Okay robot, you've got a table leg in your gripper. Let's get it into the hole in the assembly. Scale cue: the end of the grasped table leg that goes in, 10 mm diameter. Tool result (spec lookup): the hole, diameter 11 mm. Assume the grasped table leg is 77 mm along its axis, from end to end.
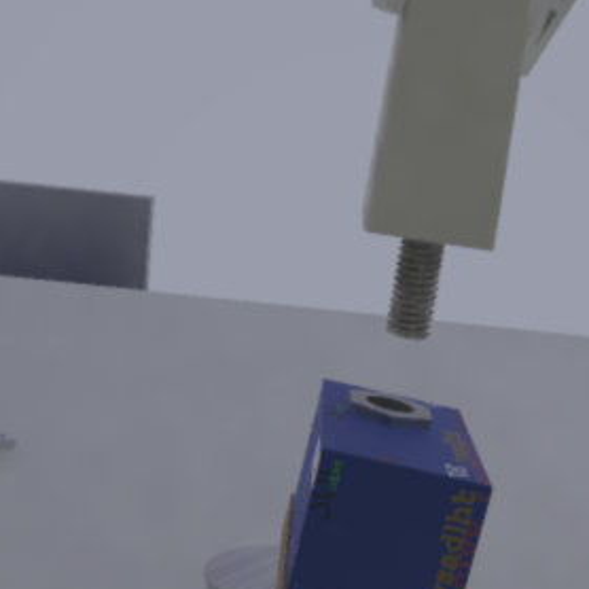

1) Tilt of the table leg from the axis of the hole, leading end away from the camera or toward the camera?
Away
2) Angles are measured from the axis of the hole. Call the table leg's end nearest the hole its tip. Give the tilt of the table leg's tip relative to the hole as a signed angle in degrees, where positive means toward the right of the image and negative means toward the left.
+5°
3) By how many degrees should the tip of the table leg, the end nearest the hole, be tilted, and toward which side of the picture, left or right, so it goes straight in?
5° to the left
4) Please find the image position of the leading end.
[407, 333]
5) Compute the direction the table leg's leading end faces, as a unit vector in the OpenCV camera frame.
[-0.16, 0.96, 0.24]
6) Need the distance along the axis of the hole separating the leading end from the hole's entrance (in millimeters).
16 mm
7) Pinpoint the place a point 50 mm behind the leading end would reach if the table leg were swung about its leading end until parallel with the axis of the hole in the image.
[466, 103]
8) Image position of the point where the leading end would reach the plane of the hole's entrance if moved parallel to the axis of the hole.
[389, 403]
